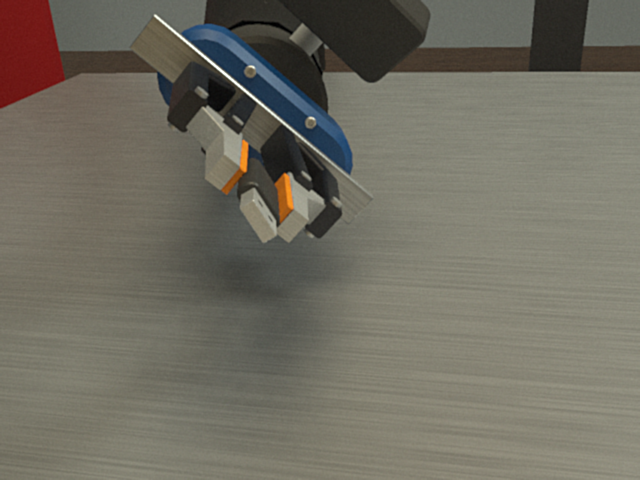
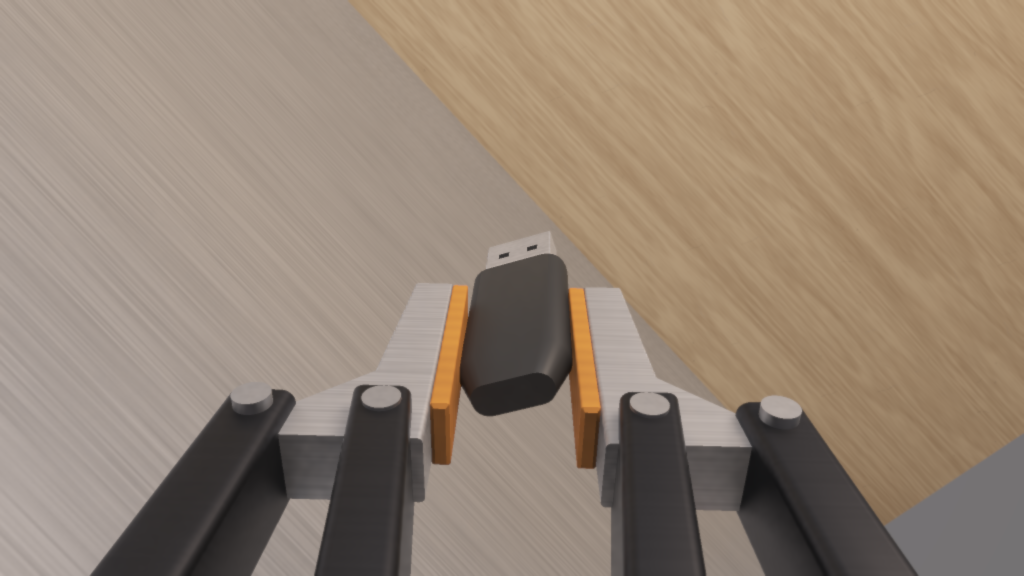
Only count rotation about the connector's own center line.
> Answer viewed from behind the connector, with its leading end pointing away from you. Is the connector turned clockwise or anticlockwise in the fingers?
anticlockwise

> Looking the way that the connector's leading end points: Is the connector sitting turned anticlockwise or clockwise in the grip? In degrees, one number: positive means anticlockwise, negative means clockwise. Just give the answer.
19

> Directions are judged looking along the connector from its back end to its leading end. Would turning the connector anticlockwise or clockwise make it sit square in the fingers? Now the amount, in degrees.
clockwise, 19°
